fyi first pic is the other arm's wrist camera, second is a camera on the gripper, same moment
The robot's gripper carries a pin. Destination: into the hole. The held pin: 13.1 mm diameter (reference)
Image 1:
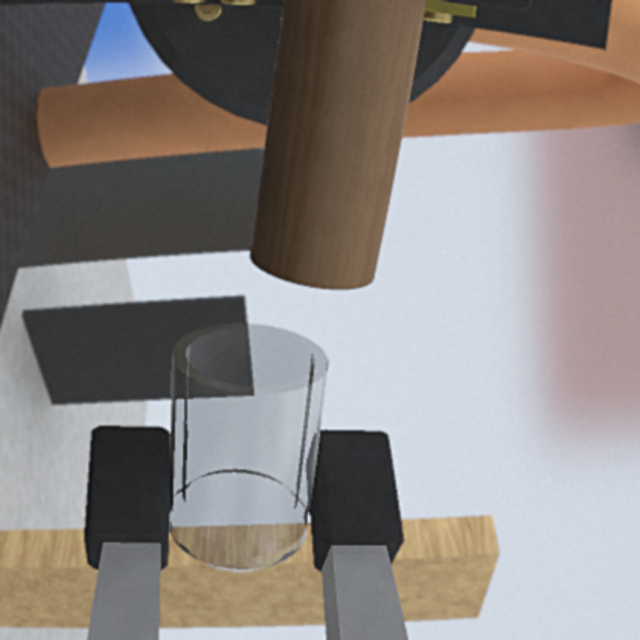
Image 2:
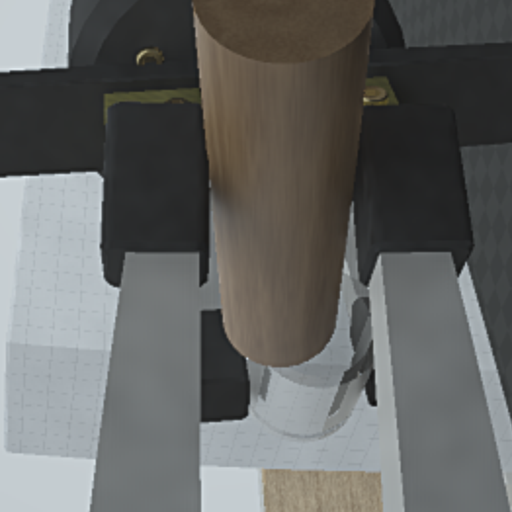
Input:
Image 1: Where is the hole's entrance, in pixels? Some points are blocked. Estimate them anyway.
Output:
[250, 355]
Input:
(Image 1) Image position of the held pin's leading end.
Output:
[312, 264]
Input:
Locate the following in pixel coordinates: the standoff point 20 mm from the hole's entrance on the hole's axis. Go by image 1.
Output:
[262, 168]
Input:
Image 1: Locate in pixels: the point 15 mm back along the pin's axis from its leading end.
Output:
[336, 122]
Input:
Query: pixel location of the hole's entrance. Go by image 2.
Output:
[318, 326]
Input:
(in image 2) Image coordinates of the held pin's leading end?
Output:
[279, 314]
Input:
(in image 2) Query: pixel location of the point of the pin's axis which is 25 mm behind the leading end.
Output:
[281, 207]
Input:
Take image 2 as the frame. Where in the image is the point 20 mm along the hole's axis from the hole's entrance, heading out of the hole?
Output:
[340, 252]
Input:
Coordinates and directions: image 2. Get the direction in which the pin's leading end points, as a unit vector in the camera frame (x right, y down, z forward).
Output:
[0.06, 0.56, 0.82]
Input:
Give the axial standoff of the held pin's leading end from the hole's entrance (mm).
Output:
10 mm
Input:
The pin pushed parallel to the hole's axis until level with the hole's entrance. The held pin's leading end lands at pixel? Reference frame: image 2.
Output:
[273, 346]
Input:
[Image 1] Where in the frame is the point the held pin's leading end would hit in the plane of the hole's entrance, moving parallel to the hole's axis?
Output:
[304, 348]
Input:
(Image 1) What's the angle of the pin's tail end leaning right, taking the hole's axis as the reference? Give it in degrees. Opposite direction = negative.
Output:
4
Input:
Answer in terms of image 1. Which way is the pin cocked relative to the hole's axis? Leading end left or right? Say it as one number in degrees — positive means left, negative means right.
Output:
4
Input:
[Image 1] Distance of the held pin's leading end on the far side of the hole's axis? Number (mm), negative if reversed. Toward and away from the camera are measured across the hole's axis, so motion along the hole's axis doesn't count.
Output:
3
